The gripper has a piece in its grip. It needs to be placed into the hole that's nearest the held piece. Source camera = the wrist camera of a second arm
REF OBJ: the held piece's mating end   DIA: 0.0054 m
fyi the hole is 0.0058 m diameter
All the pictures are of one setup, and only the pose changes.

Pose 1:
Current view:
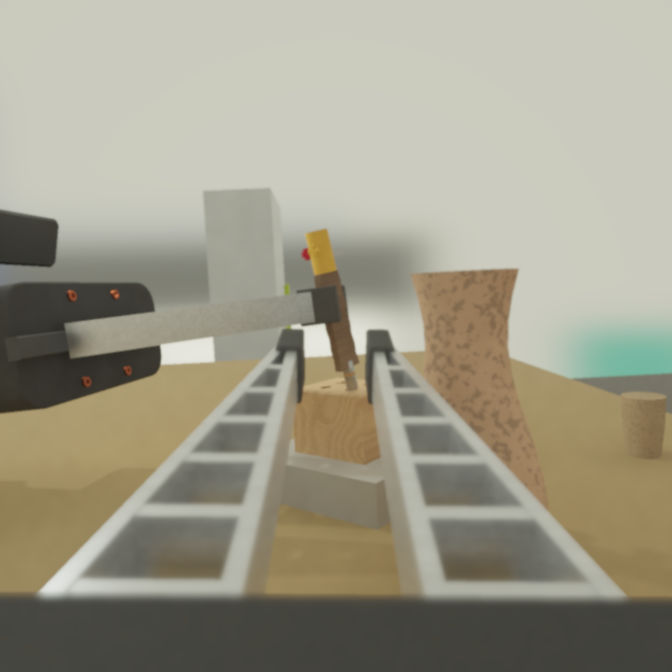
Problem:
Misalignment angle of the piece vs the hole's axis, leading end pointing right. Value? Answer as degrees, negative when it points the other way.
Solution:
10
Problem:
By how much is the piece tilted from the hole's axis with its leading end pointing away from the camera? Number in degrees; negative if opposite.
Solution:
4
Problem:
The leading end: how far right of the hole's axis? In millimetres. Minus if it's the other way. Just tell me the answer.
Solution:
0.7
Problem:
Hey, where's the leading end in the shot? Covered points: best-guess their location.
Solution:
(352, 389)
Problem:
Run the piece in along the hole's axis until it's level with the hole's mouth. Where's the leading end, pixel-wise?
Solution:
(352, 390)

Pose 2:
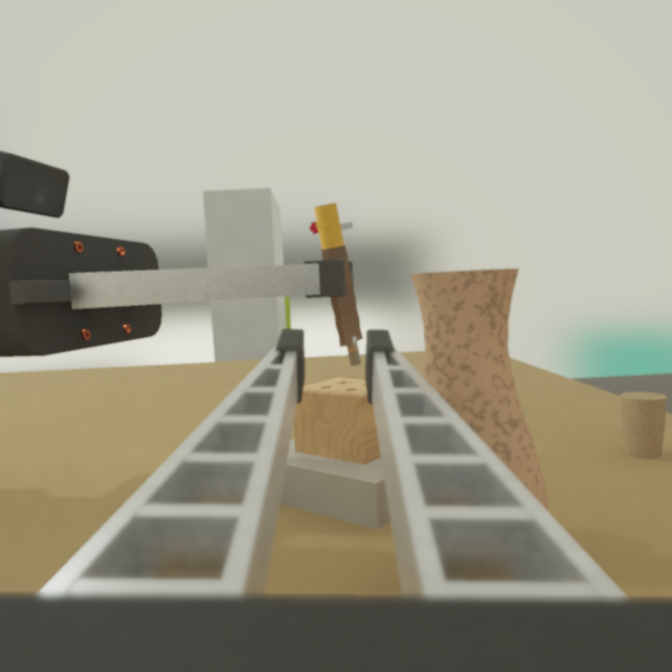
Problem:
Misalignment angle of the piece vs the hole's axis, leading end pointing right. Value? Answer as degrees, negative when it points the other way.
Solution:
8
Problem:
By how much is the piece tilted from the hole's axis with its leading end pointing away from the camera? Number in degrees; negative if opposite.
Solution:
7
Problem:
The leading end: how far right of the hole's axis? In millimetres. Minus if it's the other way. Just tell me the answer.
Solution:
2.7
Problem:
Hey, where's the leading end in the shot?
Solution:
(355, 364)
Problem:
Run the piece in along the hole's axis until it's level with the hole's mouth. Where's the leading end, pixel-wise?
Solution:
(357, 389)

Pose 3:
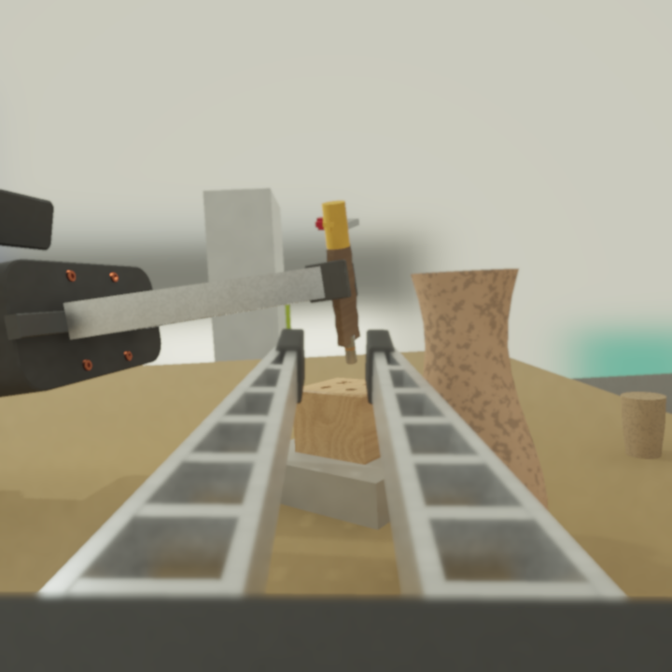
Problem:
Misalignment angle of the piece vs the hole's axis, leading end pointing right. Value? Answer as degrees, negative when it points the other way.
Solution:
4
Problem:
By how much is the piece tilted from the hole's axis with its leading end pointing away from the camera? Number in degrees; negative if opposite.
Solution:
17
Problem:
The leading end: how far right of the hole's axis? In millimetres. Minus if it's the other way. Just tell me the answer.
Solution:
0.8
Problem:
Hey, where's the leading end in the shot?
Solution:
(351, 362)
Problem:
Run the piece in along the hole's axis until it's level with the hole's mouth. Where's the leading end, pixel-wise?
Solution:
(352, 389)

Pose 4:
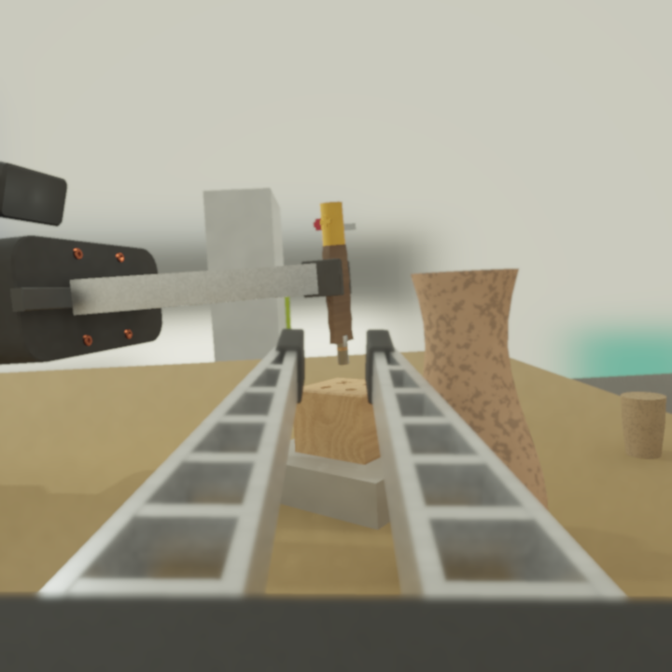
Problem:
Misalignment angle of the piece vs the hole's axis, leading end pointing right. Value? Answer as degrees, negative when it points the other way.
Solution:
2
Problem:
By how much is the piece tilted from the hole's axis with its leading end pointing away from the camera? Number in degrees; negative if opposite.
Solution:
4
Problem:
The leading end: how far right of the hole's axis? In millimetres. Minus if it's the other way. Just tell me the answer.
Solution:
-3.0
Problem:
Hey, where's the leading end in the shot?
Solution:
(343, 364)
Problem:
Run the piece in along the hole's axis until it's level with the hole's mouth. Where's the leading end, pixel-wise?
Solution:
(344, 389)

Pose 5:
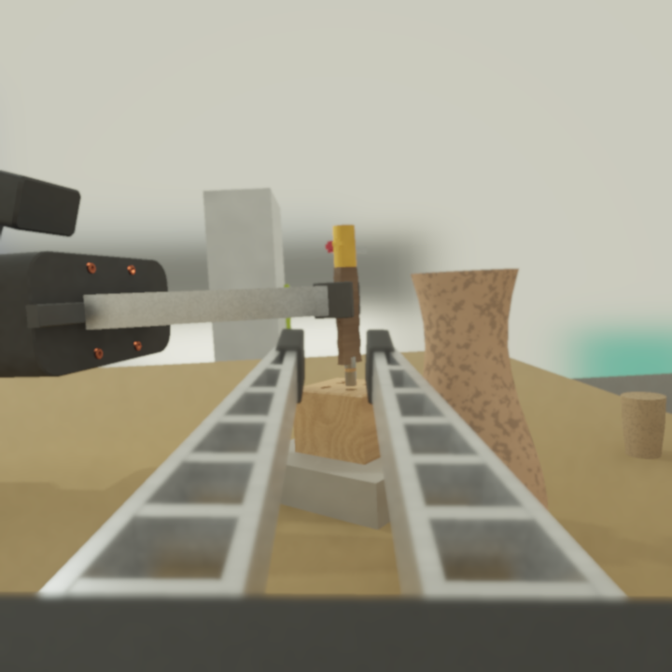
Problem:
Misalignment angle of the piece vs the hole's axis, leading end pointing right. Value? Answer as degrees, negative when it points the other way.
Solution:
0
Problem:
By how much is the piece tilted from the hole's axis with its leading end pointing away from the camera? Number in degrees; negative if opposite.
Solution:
0
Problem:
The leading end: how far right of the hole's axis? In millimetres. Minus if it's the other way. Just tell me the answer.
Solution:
0.0
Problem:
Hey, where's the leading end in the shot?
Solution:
(351, 385)
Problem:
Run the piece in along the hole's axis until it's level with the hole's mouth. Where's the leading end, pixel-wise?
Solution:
(351, 389)

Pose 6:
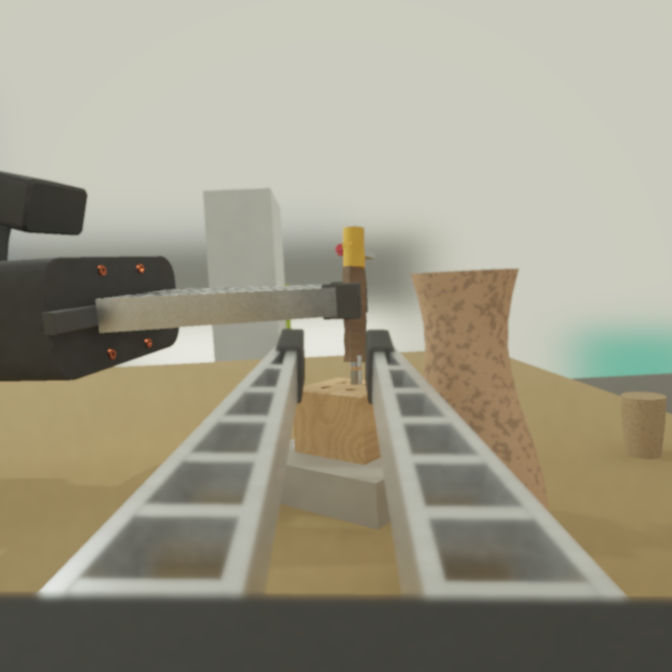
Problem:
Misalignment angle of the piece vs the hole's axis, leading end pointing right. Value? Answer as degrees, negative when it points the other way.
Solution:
-2
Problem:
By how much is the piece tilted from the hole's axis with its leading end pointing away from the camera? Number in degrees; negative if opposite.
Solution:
-9
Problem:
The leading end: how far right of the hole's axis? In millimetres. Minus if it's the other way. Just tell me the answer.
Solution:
2.4
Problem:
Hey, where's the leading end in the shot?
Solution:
(356, 384)
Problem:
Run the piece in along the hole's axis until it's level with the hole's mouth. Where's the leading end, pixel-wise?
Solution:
(356, 389)

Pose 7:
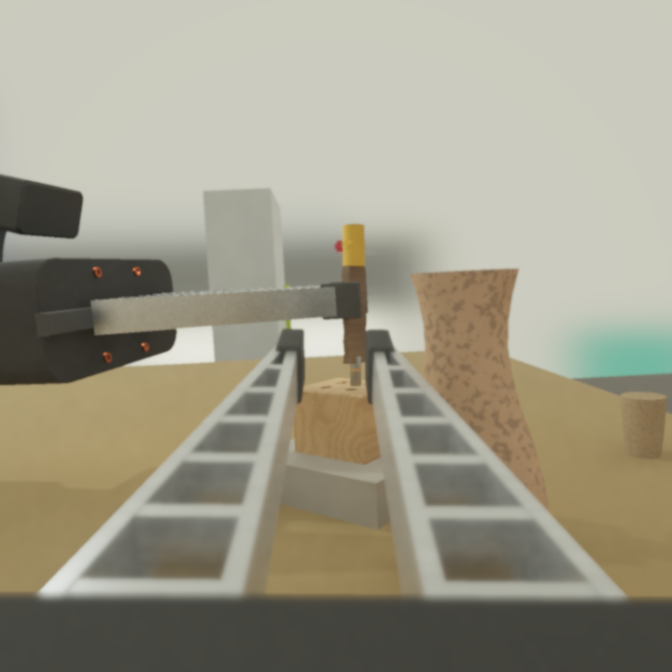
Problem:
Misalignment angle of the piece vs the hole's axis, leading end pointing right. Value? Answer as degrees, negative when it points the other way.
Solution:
-2
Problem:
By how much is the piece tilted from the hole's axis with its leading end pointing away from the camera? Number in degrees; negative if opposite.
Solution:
-3
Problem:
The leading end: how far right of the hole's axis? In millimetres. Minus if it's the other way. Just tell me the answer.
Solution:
2.2
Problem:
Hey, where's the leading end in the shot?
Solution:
(355, 385)
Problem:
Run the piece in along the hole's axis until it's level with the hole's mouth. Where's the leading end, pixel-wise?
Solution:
(356, 390)

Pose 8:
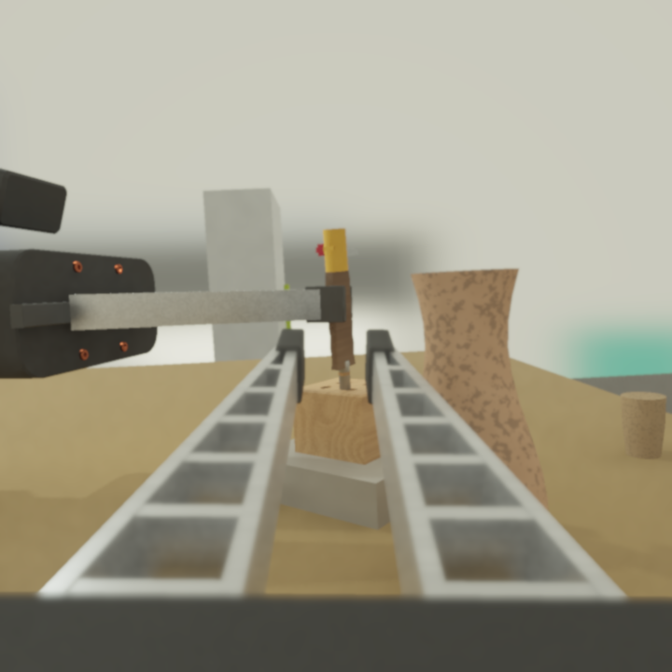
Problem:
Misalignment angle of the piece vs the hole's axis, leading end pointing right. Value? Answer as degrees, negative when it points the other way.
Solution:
1
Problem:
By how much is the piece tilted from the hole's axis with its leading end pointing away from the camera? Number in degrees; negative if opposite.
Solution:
5
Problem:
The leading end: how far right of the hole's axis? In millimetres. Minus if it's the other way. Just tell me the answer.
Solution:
-2.8
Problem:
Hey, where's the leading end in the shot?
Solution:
(345, 388)
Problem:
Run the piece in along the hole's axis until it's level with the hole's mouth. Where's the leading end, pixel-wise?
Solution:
(345, 389)
